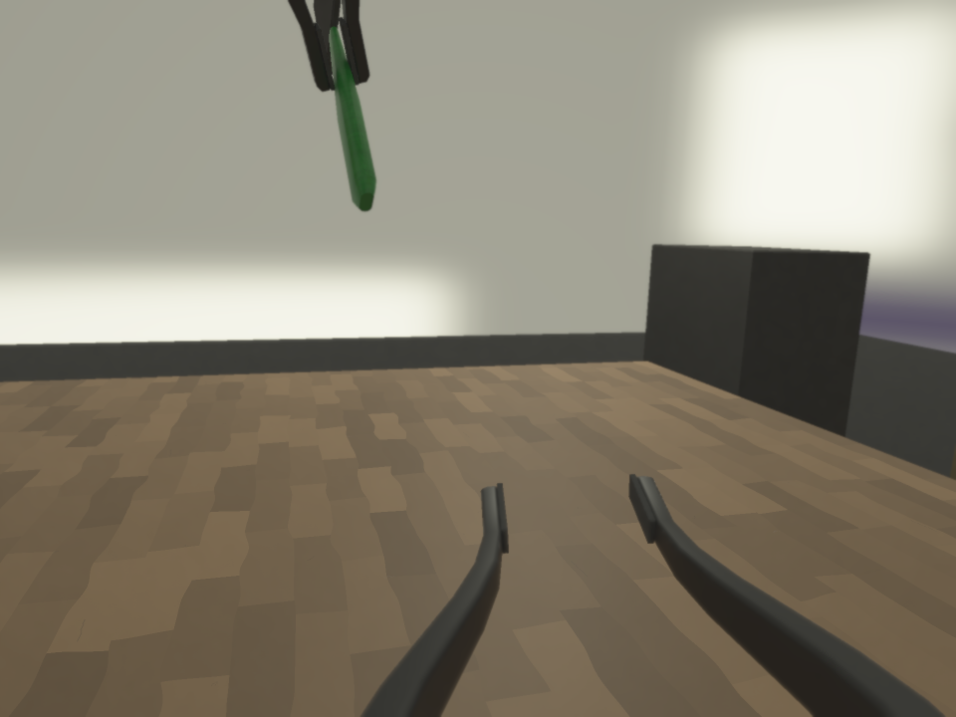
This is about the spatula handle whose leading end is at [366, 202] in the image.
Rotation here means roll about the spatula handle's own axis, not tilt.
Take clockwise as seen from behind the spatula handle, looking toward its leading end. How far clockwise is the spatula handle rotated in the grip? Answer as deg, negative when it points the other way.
-16
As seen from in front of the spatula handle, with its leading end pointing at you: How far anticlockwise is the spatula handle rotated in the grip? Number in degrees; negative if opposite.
-16
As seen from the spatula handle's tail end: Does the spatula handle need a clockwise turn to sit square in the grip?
yes
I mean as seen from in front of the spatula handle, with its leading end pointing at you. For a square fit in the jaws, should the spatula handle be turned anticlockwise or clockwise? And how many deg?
16° anticlockwise
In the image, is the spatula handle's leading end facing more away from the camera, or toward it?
toward
